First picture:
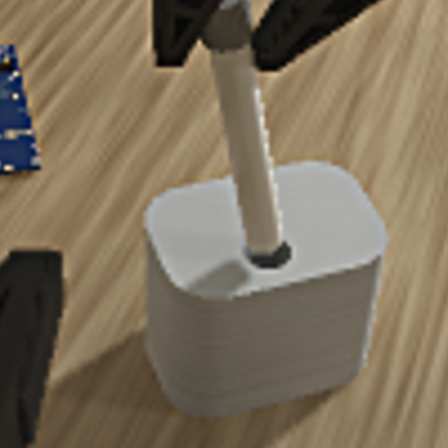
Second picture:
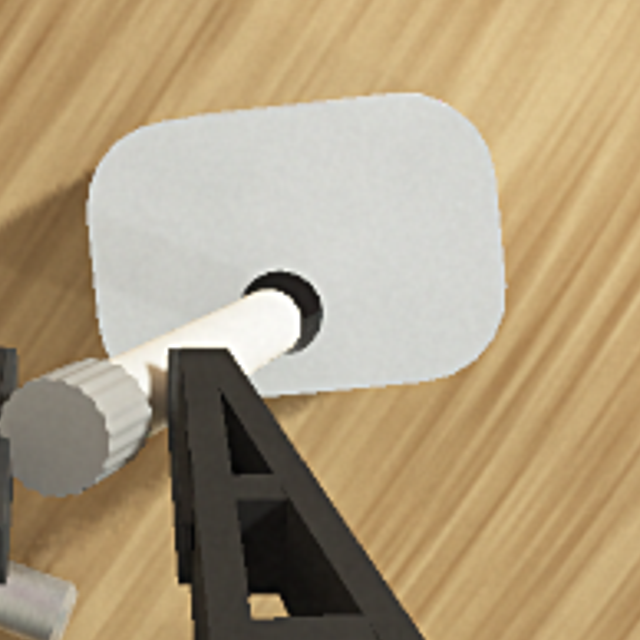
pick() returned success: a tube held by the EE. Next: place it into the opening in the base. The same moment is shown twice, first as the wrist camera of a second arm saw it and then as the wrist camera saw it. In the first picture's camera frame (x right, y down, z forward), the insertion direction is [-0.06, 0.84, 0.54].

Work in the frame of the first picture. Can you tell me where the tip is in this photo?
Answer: (264,241)
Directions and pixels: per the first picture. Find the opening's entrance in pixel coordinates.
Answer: (267,251)
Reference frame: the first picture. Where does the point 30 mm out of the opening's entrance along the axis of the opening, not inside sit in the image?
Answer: (275,157)
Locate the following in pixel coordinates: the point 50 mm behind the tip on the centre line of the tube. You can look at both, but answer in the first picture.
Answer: (235,81)
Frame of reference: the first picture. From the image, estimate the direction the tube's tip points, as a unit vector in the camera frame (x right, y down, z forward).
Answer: [0.12, 0.81, 0.57]
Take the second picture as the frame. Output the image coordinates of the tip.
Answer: (270,322)
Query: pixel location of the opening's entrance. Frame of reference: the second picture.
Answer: (280,313)
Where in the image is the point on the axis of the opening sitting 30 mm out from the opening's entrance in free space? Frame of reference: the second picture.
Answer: (261,351)
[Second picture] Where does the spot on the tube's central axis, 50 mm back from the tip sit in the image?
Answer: (141,391)
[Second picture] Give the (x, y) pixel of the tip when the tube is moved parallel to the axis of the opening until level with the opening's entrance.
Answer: (272,317)
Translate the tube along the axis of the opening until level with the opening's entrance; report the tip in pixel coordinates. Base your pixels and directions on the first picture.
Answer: (263,253)
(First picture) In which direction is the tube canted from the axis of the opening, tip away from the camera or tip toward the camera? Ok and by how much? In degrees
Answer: Away, 3 deg
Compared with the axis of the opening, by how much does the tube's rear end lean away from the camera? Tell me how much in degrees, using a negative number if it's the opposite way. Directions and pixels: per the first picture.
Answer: -3
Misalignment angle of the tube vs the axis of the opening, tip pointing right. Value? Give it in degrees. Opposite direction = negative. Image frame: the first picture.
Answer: 10
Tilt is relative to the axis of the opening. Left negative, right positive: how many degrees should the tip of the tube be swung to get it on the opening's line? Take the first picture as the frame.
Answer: -10°
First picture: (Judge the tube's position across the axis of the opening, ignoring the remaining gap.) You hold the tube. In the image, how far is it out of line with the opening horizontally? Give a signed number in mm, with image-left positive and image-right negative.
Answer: +0.8 mm
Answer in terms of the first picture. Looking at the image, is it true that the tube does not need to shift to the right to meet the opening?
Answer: No
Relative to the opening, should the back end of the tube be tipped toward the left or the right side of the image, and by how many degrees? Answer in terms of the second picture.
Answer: Toward the right side, 11 degrees
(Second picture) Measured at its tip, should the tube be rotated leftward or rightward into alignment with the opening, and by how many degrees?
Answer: Leftward, 11°
